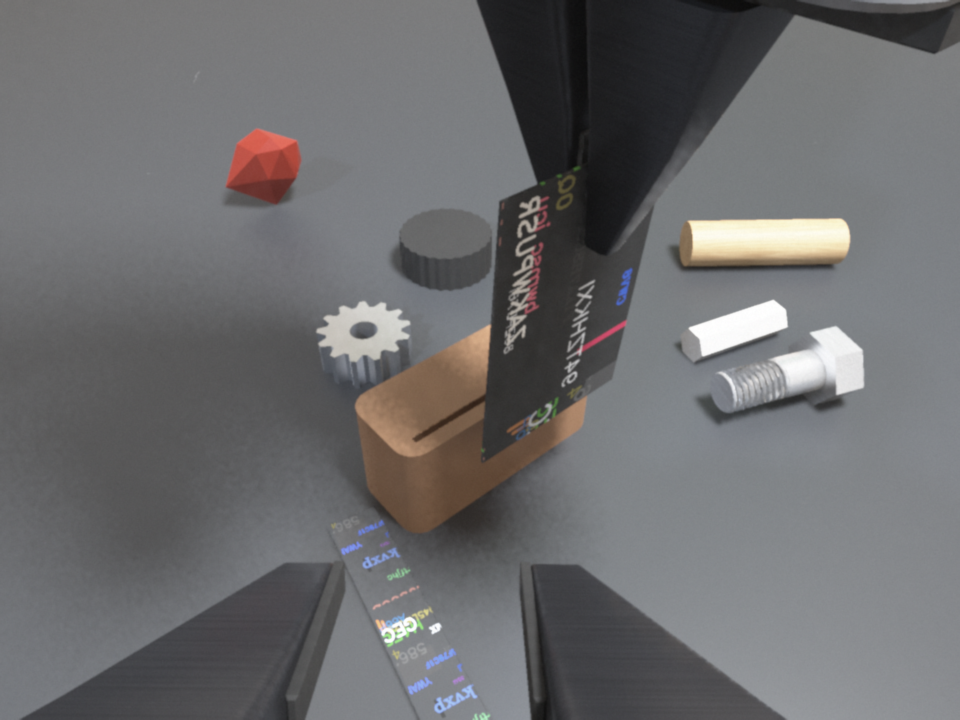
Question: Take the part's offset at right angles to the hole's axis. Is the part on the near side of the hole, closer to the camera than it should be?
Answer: Yes
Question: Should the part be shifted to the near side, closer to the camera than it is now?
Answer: No
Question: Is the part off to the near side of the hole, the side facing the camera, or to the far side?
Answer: near
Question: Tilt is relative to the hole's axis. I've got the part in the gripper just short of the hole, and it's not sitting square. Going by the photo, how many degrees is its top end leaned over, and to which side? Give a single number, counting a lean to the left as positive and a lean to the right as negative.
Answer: -2°
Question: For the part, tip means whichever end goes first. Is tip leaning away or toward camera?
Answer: away
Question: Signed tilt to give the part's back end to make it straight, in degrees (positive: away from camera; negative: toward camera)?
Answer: +2°
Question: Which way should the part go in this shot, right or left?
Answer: It should go left.
